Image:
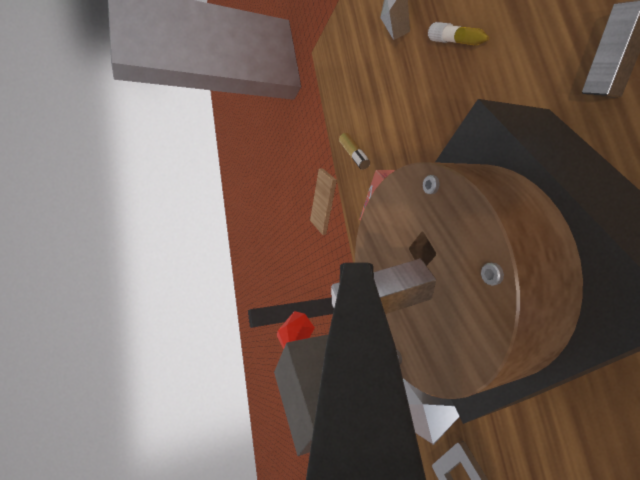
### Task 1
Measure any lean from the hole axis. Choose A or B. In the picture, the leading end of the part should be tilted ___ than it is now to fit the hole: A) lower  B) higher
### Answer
A

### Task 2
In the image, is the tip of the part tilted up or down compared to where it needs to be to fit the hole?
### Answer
up

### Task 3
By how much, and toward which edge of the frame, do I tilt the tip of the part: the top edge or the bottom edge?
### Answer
9° toward the bottom edge

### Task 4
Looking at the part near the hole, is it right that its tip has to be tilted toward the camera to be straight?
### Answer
No

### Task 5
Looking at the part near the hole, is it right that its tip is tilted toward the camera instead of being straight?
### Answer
Yes

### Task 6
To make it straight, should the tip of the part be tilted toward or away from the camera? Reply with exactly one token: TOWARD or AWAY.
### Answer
AWAY

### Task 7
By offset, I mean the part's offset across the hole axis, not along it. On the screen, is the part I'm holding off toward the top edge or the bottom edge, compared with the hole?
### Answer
bottom

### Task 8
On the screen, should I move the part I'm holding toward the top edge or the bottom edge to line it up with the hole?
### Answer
top

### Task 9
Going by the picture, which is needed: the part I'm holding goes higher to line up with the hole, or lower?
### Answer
higher

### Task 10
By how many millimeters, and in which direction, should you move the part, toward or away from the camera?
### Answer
15 mm away from the camera

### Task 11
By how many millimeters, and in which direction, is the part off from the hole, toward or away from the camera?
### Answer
15 mm toward the camera

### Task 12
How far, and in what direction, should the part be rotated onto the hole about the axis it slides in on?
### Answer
12 degrees clockwise

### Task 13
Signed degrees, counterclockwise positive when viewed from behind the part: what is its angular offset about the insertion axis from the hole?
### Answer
+12

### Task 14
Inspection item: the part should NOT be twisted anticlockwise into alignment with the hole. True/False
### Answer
True
